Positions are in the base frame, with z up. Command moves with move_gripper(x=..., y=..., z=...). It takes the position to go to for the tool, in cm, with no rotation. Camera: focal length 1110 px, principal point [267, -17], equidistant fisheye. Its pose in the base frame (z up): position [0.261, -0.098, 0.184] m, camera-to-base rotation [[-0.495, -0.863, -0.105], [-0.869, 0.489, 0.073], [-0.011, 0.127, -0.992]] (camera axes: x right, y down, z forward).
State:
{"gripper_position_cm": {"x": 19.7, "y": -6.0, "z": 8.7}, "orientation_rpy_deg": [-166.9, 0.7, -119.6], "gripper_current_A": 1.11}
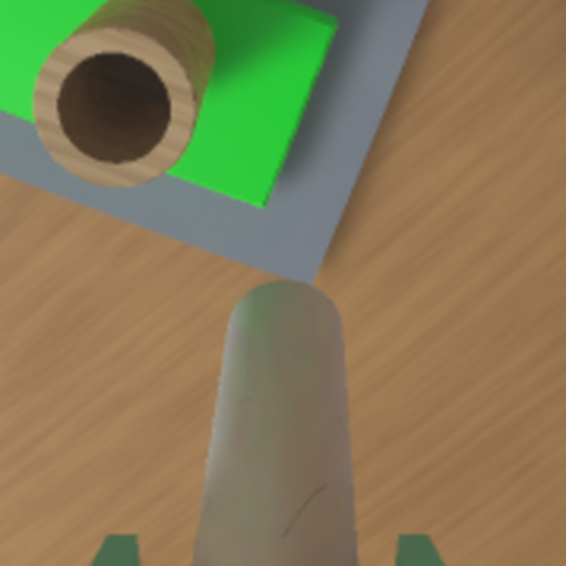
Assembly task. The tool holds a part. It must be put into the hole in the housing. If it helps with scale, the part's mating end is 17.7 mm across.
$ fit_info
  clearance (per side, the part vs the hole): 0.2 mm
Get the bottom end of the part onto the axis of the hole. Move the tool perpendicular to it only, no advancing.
move_gripper(x=23.9, y=-5.3, z=8.7)

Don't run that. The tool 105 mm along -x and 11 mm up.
move_gripper(x=9.2, y=-6.0, z=9.8)
